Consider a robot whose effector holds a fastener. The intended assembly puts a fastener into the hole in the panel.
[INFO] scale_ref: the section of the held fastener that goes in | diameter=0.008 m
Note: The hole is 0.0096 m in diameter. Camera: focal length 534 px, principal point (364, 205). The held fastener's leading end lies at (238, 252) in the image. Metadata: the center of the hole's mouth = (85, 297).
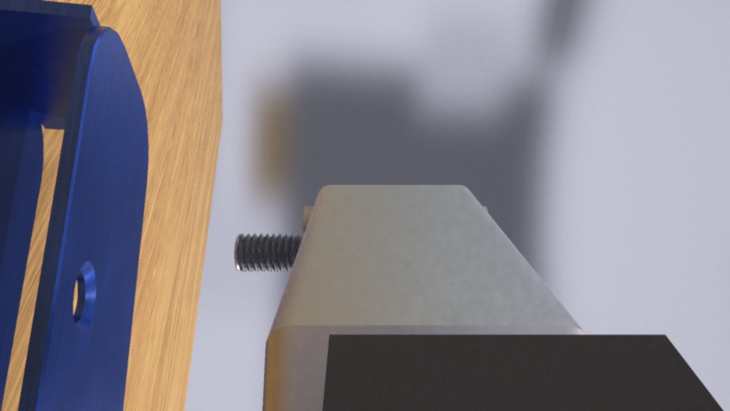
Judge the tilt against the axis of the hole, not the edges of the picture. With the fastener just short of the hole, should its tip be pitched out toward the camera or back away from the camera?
Out toward the camera
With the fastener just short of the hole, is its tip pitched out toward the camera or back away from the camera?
Back away from the camera
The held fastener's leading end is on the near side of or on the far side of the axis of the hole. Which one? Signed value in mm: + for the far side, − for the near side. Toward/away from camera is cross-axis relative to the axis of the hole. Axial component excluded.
4.6
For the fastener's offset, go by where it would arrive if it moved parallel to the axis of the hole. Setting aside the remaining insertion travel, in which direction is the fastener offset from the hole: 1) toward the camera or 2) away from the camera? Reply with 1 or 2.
2
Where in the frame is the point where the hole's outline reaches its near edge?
(77, 298)
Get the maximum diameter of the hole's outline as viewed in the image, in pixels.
53 px
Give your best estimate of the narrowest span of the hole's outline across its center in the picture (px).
16 px
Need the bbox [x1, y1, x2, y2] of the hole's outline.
[76, 271, 93, 324]
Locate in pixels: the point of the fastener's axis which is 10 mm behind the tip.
(288, 252)
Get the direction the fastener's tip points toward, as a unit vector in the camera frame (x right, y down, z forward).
[-1.00, 0.00, 0.00]
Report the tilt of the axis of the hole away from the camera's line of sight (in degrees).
74.3°
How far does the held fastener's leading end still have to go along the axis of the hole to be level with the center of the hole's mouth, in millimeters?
26.7 mm
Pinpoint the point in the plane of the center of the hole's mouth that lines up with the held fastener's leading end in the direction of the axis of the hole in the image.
(96, 250)
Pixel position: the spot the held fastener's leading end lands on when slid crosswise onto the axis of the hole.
(236, 297)
